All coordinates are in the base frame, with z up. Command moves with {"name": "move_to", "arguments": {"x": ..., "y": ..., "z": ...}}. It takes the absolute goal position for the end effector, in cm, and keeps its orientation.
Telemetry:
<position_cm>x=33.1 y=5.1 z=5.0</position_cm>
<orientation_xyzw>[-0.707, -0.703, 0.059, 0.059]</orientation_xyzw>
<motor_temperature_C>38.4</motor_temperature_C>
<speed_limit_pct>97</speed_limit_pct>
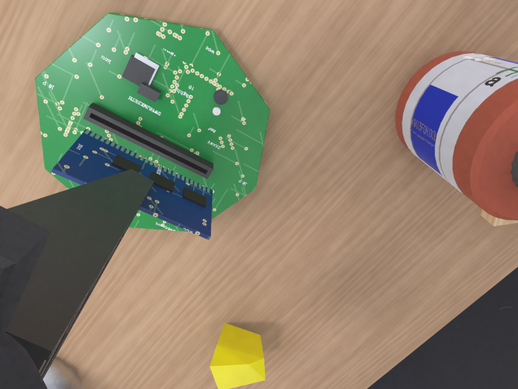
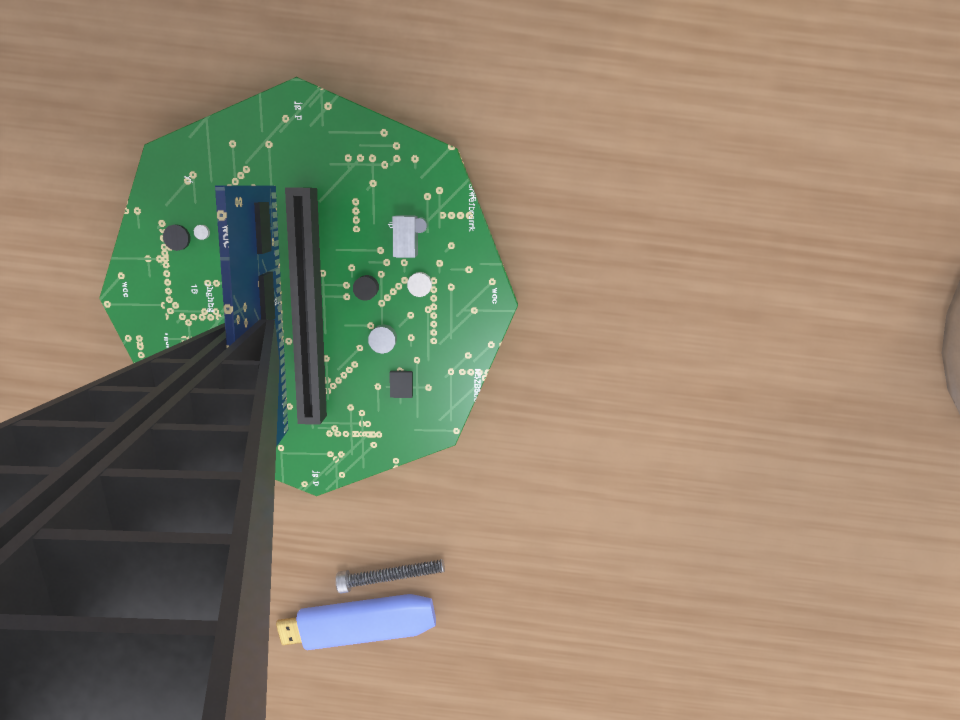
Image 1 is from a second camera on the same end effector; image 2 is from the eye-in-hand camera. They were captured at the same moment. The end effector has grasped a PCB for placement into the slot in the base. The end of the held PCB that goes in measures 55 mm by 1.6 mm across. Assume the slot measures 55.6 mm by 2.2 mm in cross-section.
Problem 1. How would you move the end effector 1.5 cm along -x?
{"name": "move_to", "arguments": {"x": 31.6, "y": 5.1, "z": 5.0}}
